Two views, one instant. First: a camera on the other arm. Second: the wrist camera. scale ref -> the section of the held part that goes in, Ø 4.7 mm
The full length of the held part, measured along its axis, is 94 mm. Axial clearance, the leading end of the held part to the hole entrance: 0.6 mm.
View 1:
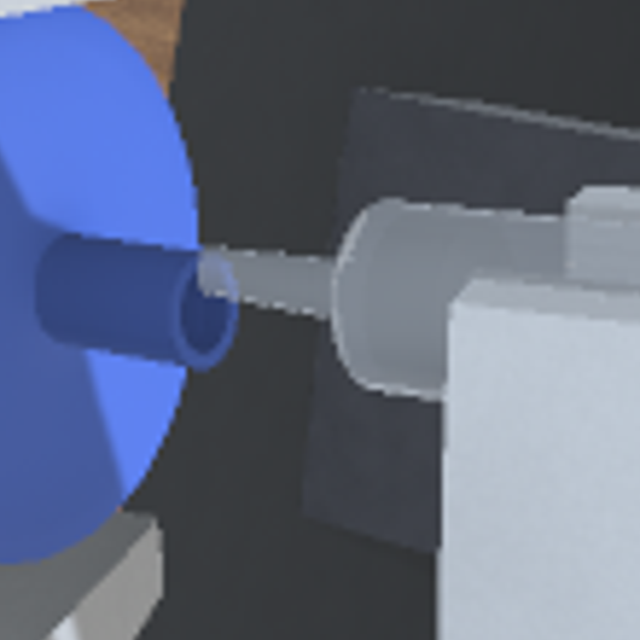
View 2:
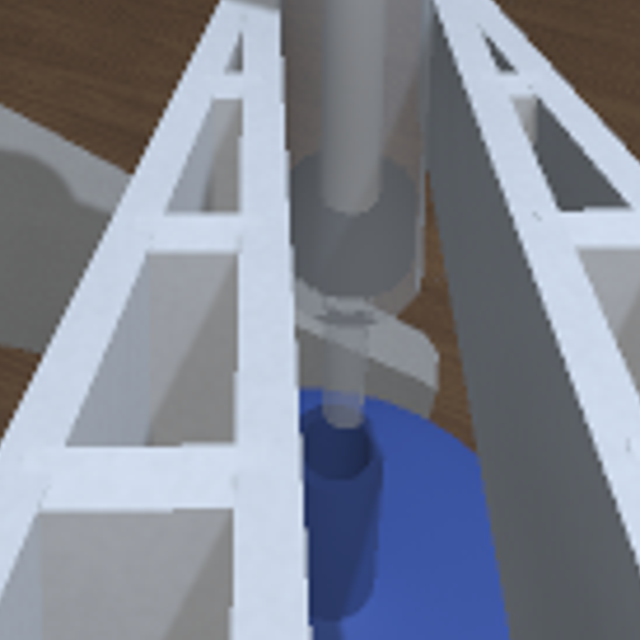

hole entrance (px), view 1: [205, 310]
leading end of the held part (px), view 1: [211, 270]
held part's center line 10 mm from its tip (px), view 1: [310, 285]
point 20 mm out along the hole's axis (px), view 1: [416, 339]
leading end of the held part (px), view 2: [343, 412]
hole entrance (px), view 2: [336, 447]
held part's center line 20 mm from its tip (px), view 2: [348, 238]
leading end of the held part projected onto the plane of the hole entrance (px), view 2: [343, 417]
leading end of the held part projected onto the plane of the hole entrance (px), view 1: [204, 269]
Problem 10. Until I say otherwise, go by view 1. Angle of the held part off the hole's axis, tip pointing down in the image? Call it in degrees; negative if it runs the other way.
-1
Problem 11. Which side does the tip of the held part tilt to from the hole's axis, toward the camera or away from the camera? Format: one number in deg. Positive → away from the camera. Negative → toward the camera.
2
